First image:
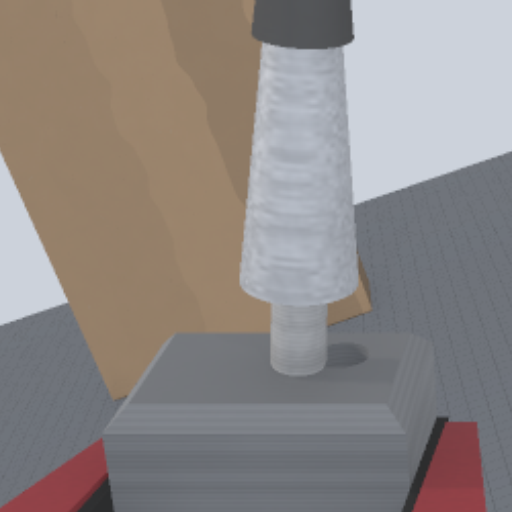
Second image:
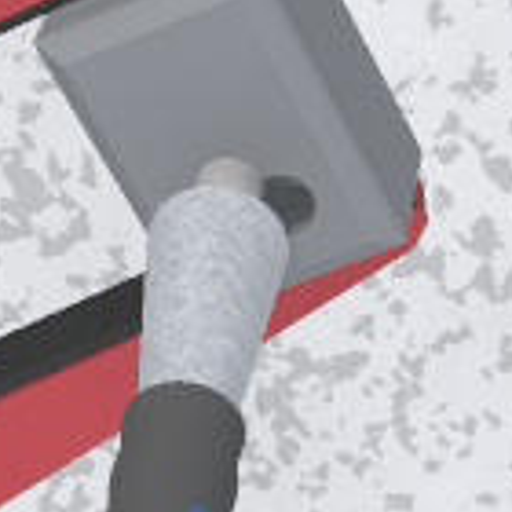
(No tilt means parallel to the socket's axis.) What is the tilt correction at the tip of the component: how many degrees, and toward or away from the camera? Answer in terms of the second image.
5° away from the camera
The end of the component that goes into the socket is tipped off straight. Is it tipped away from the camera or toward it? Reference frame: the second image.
toward
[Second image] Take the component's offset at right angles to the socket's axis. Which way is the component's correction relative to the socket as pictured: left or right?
Right
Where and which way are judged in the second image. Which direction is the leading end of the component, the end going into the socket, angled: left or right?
left
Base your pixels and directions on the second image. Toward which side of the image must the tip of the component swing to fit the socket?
Right
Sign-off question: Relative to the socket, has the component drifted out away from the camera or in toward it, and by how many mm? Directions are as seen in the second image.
In toward the camera, 0.7 mm
